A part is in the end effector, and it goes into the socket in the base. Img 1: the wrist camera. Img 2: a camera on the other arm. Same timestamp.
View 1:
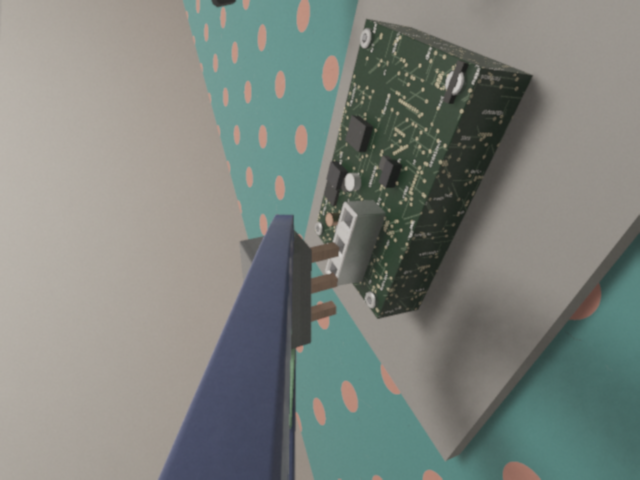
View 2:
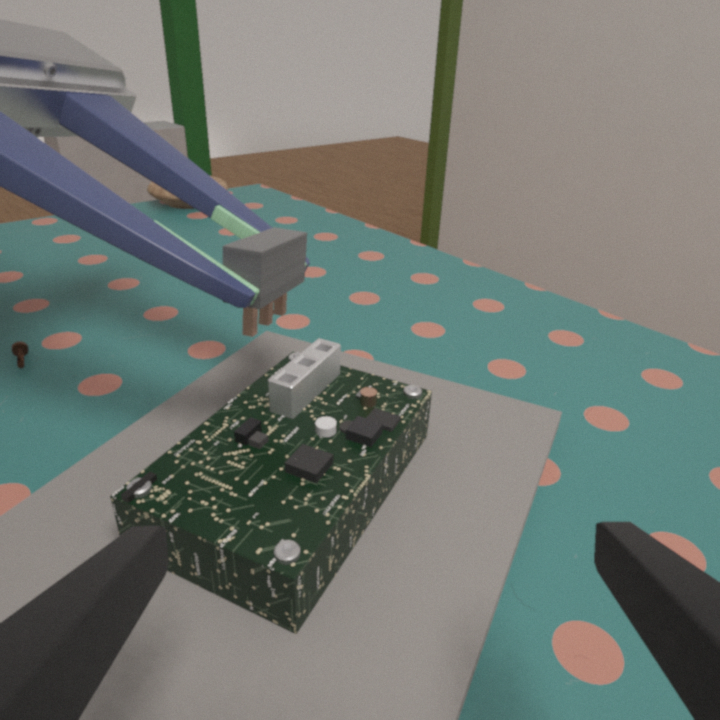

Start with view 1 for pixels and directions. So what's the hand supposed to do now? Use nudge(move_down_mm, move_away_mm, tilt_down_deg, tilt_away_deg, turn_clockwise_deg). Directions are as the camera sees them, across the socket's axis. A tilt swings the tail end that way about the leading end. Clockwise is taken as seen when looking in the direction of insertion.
nudge(-11.6, 11.8, -6, -5, 9)
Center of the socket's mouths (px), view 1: [339, 245]
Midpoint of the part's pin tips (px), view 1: [335, 279]
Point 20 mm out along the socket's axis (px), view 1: [290, 251]
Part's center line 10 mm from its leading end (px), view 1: [308, 286]
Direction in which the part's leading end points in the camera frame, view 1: [0.90, -0.20, 0.38]
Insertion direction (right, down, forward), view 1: [0.88, -0.10, 0.46]
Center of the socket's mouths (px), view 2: [306, 360]
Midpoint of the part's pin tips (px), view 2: [265, 323]
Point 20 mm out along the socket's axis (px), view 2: [305, 308]
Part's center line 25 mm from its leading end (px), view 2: [267, 252]
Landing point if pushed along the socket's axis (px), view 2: [266, 348]
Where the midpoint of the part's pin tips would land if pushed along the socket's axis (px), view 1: [360, 275]
